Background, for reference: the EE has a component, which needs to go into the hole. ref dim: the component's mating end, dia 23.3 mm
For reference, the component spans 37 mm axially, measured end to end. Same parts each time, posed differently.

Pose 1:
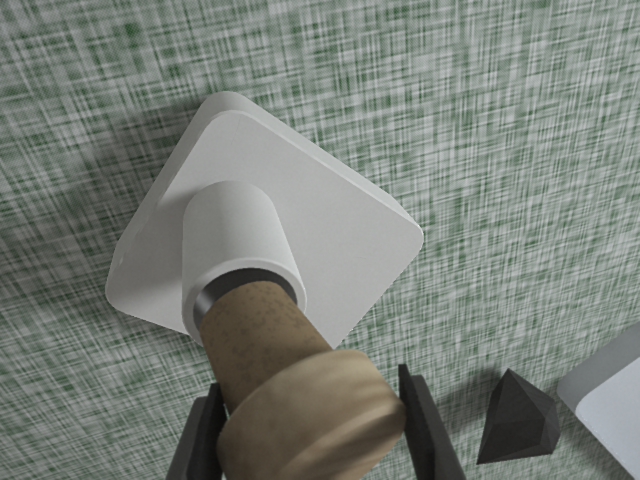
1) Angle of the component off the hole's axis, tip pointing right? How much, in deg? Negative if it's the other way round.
-16

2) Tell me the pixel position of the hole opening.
(246, 310)

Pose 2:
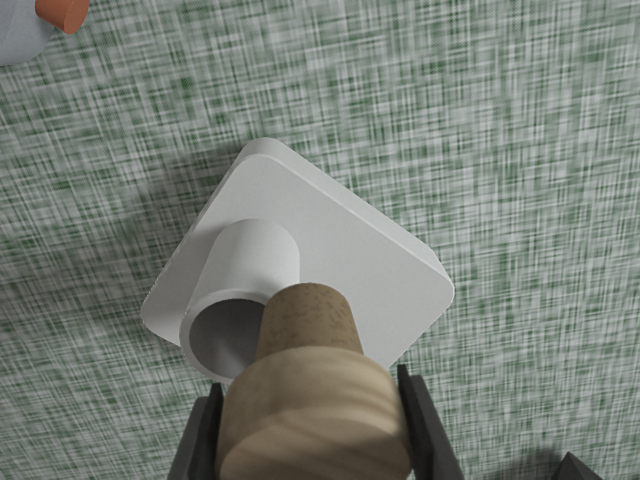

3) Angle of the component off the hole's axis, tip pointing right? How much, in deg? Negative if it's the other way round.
-2

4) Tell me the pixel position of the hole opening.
(239, 341)

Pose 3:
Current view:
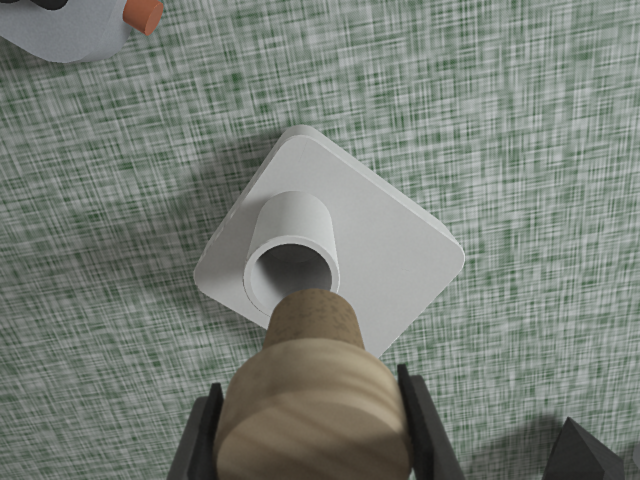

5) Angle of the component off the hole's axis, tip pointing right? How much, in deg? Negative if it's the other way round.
1

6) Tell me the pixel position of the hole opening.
(291, 280)

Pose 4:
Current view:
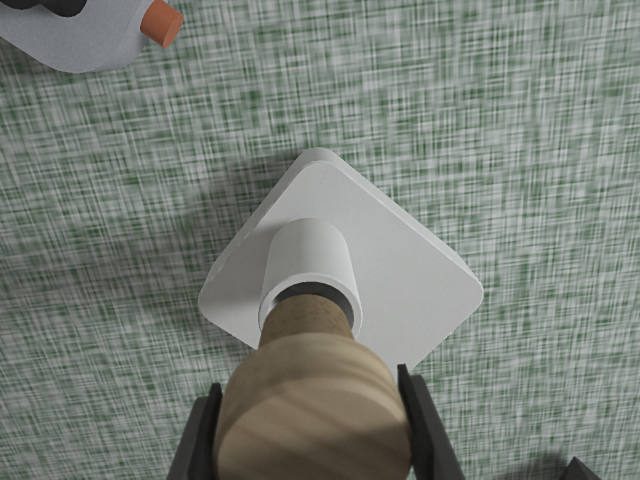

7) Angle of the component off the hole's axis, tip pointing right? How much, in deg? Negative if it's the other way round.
-2

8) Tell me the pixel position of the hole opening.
(310, 320)
